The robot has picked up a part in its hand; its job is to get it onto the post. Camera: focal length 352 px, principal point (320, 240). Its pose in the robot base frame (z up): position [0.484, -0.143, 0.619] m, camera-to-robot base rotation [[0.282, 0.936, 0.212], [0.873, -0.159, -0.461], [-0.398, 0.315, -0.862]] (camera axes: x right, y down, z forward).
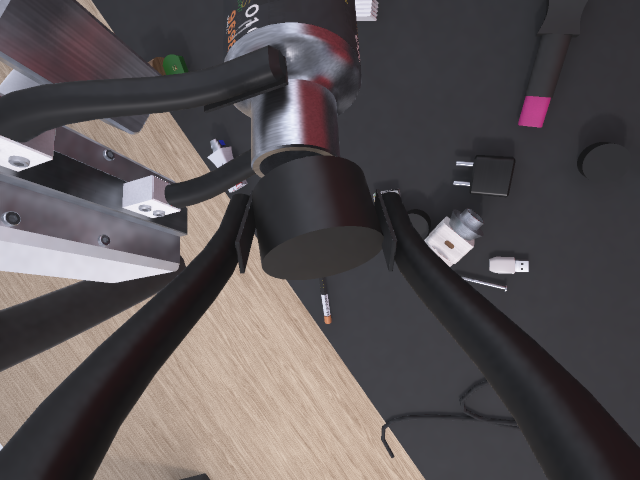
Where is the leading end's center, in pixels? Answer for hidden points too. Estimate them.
(309, 192)
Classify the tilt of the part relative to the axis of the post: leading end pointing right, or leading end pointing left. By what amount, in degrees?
8.4 deg left
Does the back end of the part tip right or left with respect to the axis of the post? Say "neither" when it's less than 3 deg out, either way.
Right
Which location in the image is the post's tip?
(296, 168)
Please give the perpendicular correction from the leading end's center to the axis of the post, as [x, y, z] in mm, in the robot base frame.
[0.5, -4.5, -0.8]
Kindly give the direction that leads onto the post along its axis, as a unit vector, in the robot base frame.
[-0.87, 0.00, -0.49]
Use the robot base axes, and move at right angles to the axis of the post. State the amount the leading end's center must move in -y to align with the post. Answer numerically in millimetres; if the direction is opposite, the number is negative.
+4.5
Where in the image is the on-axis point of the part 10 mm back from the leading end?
(316, 223)
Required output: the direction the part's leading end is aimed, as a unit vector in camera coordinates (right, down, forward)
[-0.20, -0.89, 0.42]
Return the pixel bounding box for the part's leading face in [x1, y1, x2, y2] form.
[251, 154, 364, 221]
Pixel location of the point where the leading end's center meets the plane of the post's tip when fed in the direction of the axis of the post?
(307, 162)
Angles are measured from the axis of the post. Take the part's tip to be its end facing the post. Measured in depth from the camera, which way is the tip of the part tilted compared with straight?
Away from the camera
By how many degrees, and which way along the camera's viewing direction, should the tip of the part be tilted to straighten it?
11.6° toward the camera
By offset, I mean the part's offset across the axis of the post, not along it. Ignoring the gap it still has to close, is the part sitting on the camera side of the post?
Yes
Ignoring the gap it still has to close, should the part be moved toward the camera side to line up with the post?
No
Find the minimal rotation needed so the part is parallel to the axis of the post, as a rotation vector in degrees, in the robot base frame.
[6, 6, -11]
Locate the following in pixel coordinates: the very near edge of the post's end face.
(294, 146)
